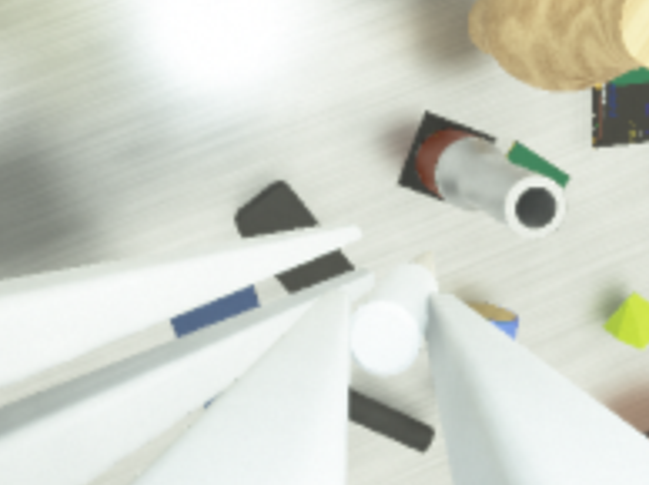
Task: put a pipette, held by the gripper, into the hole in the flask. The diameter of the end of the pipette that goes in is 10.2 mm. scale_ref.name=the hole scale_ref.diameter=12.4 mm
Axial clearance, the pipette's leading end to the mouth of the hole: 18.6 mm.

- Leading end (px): (429,254)
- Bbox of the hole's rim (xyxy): [514, 186, 557, 229]
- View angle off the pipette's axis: 9°
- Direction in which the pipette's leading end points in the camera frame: [0.19, -0.07, 0.98]
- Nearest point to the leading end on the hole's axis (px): (559,220)
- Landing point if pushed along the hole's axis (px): (416,239)

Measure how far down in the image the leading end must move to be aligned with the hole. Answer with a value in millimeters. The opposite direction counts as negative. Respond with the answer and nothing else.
-8.5

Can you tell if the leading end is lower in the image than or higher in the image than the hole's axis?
Lower

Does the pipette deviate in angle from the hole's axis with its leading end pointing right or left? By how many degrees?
16° right

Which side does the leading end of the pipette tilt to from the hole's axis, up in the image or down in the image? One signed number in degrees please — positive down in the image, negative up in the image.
5

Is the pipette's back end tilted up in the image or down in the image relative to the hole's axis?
Up

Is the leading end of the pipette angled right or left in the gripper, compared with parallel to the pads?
Right
